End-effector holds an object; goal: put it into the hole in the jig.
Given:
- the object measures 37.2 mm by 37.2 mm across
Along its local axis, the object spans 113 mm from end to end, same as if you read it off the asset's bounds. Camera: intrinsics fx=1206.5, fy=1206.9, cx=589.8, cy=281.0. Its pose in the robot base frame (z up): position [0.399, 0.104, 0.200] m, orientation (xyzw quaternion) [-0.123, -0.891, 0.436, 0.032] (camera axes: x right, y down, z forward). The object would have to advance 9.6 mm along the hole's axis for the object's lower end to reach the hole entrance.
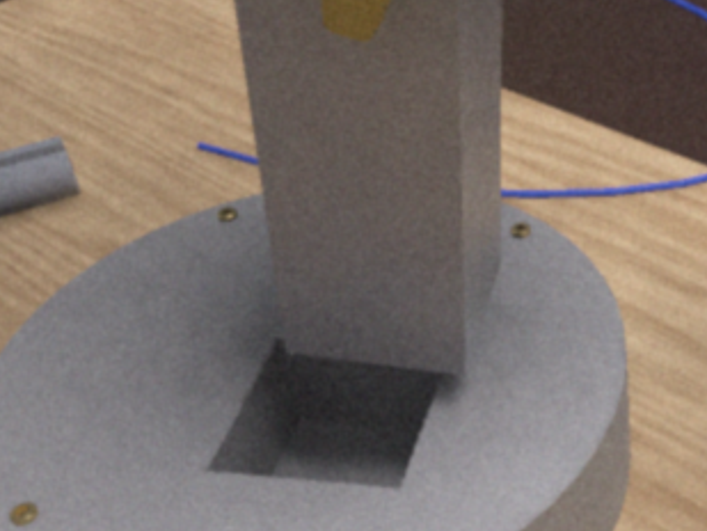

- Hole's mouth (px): (333, 406)
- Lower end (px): (399, 309)
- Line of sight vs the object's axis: 50°
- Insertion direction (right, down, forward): [0.05, 0.79, 0.62]
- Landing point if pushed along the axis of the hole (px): (405, 343)
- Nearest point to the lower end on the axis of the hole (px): (325, 372)
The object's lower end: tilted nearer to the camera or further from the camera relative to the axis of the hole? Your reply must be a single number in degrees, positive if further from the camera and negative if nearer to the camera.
2
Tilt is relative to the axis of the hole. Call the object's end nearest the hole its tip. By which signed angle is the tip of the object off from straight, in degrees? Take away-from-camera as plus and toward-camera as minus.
+2°
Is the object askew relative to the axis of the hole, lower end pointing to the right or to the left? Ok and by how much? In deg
5° left
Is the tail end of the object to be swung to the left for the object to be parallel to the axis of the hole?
Yes
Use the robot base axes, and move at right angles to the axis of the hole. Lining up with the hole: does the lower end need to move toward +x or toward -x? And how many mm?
17 mm +x
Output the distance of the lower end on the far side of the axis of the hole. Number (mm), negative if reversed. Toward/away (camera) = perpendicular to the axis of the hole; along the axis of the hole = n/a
15
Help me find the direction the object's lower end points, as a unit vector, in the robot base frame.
[0.09, -0.04, -0.99]
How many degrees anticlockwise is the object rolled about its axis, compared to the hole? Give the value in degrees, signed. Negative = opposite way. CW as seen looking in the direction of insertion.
1
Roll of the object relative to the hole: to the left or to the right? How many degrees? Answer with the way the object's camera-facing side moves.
1° right
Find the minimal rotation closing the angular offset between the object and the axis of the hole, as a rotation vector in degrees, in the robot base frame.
[2, 5, 0]
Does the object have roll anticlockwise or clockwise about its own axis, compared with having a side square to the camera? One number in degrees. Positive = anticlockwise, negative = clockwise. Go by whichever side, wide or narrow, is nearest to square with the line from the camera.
-17
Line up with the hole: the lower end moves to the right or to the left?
Left
